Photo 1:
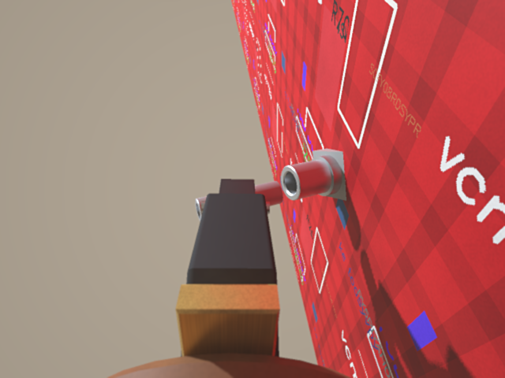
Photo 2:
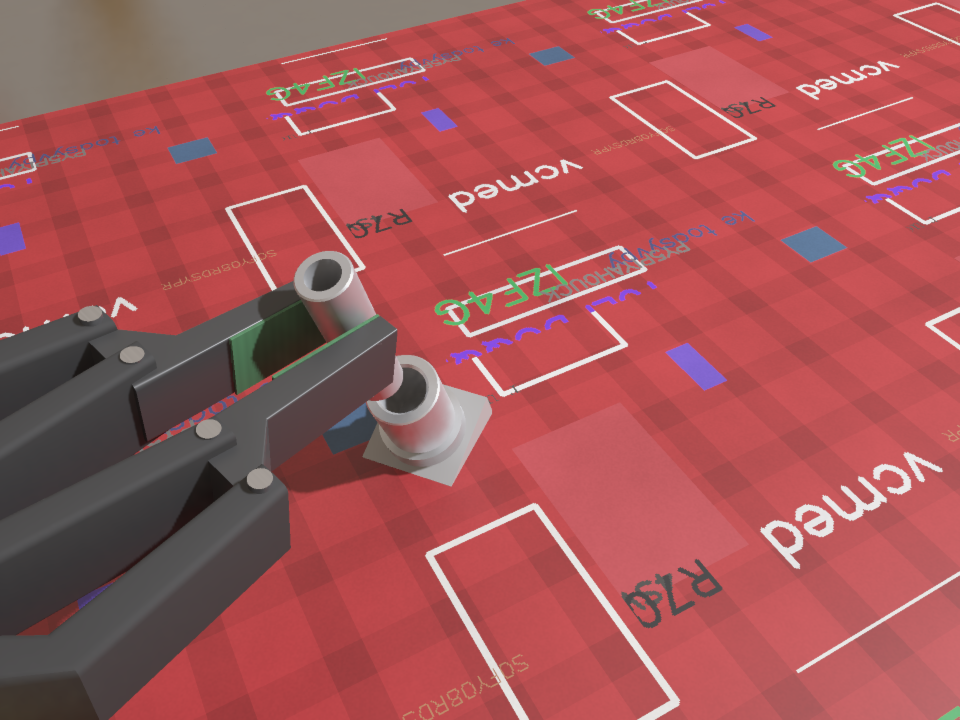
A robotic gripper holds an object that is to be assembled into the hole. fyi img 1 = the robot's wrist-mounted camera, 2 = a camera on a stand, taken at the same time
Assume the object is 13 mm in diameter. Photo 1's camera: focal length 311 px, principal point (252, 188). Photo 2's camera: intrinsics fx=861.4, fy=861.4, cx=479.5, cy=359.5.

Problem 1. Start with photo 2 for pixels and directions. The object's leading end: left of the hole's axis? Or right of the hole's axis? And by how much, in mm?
Left, 3.6 mm
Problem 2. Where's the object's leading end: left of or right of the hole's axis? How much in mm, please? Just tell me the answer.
Left, 3.6 mm
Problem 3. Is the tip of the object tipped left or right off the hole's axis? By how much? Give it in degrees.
0 degrees
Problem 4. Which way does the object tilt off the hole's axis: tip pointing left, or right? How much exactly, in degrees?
0 degrees
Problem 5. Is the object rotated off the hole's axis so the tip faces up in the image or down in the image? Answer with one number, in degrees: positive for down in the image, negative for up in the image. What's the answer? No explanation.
+4
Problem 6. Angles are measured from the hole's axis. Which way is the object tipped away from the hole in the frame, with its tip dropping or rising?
dropping
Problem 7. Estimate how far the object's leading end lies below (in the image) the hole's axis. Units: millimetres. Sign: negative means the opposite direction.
+1.1
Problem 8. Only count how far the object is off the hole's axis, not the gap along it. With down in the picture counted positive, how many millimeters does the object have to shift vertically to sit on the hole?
-1.1 mm
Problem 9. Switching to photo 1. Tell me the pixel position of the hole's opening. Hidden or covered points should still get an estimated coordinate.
(289, 183)
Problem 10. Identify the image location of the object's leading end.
(277, 192)
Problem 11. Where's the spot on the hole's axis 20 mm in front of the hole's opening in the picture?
(259, 190)
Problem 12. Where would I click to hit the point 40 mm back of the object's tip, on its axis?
(208, 208)
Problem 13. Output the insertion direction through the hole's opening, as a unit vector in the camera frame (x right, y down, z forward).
[0.90, -0.20, 0.40]
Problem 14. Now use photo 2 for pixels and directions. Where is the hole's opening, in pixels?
(401, 388)
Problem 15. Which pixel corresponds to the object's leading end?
(378, 378)
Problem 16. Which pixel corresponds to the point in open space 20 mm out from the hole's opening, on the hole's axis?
(381, 356)
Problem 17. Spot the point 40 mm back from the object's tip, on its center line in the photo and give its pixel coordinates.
(330, 289)
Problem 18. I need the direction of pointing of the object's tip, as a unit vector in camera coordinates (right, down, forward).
[0.15, 0.49, 0.86]
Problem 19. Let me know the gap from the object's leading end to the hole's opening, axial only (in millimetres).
9.8 mm
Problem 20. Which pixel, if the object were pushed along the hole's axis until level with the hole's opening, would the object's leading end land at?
(388, 393)
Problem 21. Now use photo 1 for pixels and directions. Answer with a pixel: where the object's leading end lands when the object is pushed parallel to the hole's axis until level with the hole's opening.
(292, 188)
